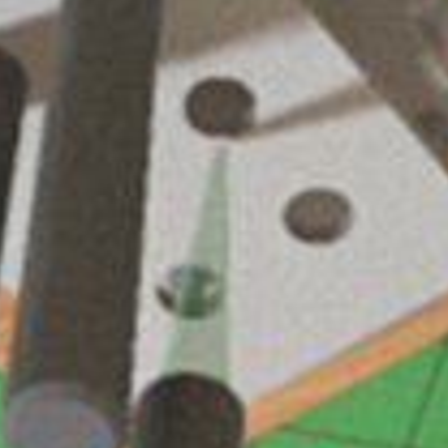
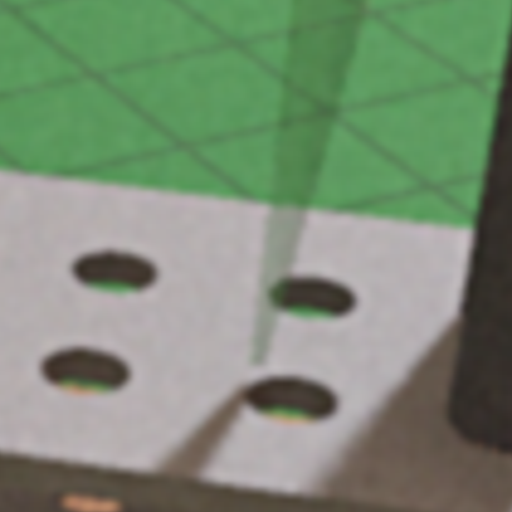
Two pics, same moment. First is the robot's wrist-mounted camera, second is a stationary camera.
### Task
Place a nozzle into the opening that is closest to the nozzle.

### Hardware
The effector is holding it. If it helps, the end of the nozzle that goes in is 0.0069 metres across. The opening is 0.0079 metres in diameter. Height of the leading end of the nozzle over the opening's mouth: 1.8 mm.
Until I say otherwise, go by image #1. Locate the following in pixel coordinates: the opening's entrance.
x=220, y=108

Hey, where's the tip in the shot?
x=221, y=150

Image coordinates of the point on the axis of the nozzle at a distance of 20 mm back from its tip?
x=208, y=262

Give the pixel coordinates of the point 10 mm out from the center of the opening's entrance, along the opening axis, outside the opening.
x=218, y=163

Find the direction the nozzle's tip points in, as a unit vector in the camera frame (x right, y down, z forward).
[0.05, -0.63, 0.77]

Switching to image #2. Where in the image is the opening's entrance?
x=292, y=399

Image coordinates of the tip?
x=257, y=362

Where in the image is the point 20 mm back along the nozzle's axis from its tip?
x=300, y=148

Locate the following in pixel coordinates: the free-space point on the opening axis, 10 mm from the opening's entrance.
x=307, y=295

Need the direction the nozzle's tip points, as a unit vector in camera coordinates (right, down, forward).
[-0.04, 0.80, 0.59]

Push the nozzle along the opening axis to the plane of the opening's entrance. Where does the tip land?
x=255, y=379

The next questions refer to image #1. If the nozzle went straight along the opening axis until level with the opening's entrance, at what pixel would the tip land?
x=222, y=140

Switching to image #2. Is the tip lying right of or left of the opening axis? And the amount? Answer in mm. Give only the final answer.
3 mm left

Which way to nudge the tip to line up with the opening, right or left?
Right

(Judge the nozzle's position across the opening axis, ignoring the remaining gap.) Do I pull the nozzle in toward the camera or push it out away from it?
Pull it in toward the camera, 2 mm.

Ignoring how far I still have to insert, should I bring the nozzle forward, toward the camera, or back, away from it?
I should bring it forward.

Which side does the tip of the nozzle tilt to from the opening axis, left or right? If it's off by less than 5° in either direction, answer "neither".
neither

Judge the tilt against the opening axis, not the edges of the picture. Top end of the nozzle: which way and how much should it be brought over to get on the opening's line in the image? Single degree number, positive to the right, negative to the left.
-2.9°

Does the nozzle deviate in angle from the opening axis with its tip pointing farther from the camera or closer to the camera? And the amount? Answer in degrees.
1.1° closer
